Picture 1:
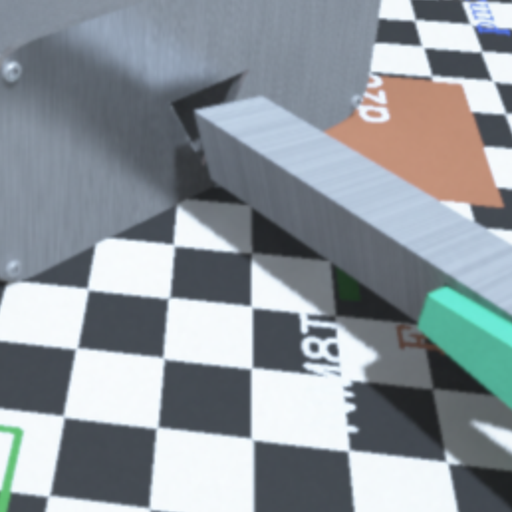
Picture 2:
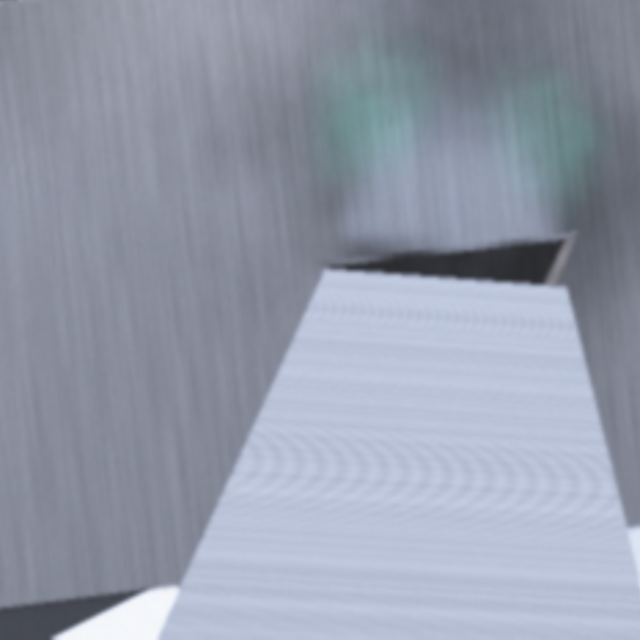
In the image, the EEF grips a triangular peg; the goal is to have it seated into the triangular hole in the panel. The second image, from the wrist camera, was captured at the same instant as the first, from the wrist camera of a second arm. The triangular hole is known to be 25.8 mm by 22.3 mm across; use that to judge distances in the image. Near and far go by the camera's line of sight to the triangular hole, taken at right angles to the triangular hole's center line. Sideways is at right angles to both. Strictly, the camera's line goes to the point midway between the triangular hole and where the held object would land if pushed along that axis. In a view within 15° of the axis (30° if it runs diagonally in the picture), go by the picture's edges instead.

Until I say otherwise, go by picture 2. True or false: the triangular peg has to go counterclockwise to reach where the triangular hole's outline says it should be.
True.
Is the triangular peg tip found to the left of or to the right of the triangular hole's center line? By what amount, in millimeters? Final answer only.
1.4 mm left
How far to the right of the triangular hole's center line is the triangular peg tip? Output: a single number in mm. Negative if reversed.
-1.4
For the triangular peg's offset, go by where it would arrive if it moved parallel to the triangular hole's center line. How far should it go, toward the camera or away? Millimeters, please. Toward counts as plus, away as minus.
+0.6 mm
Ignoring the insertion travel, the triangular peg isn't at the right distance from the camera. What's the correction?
Bring it closer to the camera.
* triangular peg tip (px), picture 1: (222, 128)
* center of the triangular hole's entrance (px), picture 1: (207, 113)
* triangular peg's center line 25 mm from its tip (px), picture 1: (297, 176)
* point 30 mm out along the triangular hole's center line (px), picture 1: (295, 169)
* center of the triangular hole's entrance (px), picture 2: (455, 322)
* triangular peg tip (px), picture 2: (440, 347)
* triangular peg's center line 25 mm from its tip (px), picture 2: (431, 442)
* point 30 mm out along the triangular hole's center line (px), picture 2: (449, 426)
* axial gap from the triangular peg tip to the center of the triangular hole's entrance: 6.9 mm
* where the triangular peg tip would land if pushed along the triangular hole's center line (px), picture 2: (442, 327)
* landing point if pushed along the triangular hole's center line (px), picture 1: (203, 116)
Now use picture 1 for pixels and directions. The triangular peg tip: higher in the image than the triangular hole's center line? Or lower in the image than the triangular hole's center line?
lower
